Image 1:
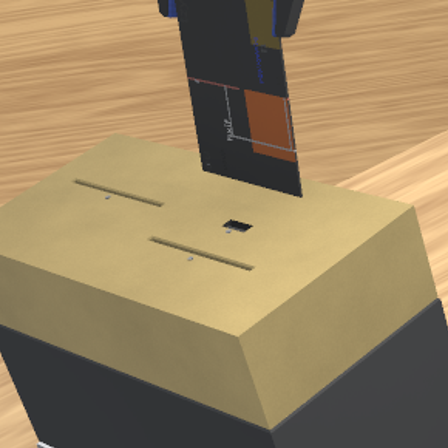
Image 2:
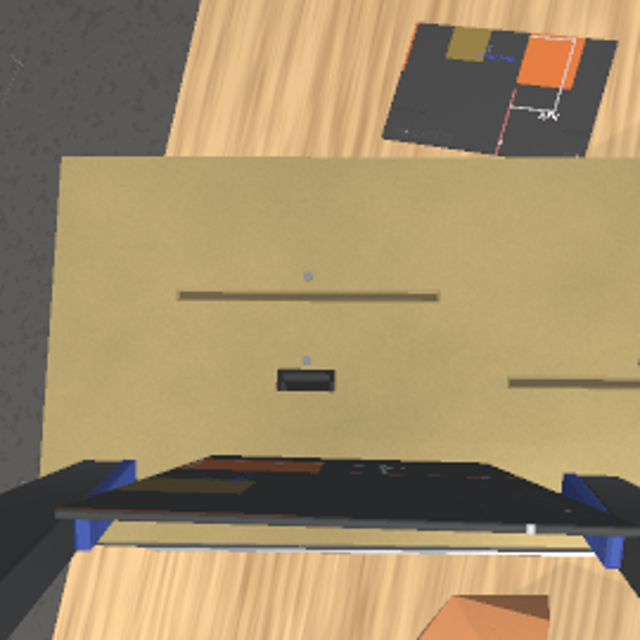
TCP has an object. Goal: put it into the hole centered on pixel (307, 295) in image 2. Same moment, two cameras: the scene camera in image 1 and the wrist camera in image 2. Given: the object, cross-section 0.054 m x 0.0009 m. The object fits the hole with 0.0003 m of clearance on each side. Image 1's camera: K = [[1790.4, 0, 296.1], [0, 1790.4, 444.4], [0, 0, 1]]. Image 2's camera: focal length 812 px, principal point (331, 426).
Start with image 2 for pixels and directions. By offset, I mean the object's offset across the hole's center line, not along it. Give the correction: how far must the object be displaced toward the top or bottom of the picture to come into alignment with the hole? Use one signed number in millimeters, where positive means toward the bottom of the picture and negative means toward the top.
-36 mm
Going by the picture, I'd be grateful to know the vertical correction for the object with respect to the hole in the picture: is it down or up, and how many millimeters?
Up, 36 mm
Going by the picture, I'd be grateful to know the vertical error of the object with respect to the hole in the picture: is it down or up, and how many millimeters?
Down, 36 mm
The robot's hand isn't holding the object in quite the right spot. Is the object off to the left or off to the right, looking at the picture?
It's off to the right.
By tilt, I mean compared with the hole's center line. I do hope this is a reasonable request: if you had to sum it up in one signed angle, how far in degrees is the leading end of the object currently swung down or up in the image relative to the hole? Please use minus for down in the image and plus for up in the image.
+10.3°
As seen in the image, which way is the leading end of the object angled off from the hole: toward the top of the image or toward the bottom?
top
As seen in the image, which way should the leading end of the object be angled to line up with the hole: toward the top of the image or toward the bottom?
bottom
